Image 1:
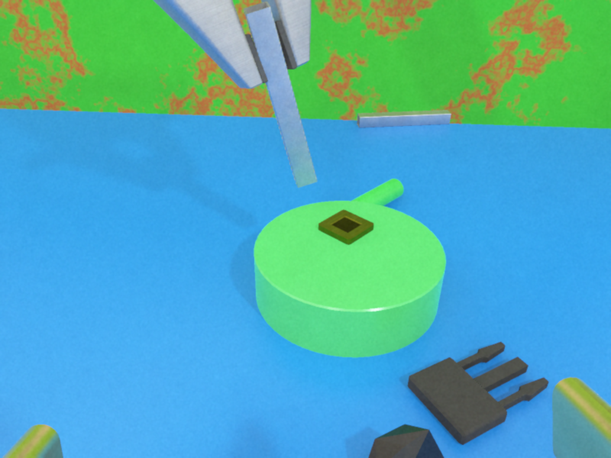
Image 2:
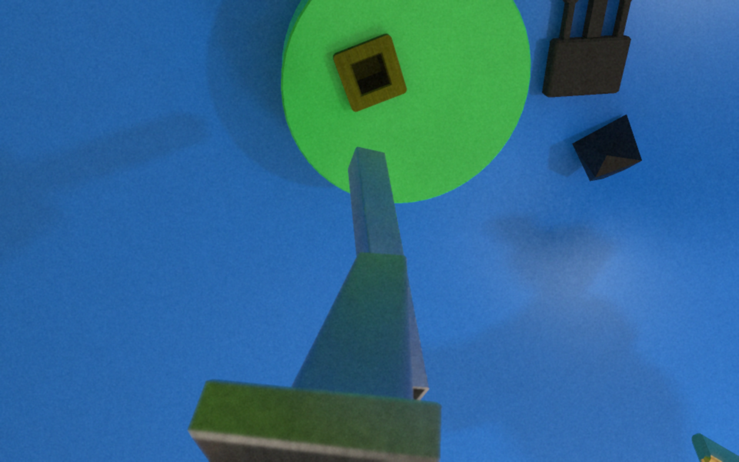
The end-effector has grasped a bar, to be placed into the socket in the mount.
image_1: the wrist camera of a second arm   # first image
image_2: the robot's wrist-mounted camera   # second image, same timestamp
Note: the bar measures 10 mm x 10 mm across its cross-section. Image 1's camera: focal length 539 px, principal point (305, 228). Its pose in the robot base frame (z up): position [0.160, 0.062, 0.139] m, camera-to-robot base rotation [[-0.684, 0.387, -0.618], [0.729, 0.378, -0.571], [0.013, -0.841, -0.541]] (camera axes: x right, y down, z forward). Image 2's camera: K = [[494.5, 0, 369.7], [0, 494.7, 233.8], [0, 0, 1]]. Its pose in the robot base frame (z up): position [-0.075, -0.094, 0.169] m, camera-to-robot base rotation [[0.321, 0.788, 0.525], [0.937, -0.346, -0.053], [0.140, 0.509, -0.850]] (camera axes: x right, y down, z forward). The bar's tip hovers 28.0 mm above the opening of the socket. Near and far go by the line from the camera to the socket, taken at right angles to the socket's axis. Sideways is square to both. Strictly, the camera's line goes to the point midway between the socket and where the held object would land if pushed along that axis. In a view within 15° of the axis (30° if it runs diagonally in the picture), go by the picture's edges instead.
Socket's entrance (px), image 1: (346, 223)
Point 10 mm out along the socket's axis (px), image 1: (347, 207)
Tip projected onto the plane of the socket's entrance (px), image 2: (356, 133)
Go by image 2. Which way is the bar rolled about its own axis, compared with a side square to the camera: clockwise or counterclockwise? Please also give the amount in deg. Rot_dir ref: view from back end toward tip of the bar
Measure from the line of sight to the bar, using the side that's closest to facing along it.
Clockwise, 25°
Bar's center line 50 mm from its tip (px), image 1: (278, 82)
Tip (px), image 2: (366, 161)
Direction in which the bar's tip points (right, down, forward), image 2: [-0.09, -0.72, 0.69]
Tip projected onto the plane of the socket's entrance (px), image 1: (304, 228)
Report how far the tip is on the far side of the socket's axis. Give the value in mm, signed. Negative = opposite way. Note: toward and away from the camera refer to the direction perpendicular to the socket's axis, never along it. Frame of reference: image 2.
17
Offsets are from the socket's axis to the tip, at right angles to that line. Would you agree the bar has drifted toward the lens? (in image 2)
No
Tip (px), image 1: (305, 179)
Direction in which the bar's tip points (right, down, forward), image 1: [0.24, 0.77, 0.59]
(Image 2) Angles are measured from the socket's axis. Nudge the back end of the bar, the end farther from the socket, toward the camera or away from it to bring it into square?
Toward the camera
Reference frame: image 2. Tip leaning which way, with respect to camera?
Toward the camera.
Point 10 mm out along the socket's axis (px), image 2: (375, 81)
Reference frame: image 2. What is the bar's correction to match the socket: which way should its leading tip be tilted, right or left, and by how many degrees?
Left, 8 degrees
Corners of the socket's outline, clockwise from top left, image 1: (331, 224), (344, 216), (361, 223), (347, 232)
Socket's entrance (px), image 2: (371, 74)
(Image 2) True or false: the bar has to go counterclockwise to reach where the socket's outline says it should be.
True.
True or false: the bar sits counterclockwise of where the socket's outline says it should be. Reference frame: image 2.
False.
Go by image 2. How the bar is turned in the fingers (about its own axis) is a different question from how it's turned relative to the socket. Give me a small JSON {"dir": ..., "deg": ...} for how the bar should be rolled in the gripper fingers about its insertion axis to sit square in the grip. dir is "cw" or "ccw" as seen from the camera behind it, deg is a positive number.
{"dir": "ccw", "deg": 20}
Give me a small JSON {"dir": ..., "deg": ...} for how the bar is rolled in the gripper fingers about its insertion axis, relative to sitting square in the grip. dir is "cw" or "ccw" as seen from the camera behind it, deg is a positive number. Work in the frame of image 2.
{"dir": "cw", "deg": 20}
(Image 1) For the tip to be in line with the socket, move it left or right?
Right
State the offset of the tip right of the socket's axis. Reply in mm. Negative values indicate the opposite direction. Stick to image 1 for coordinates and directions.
-21
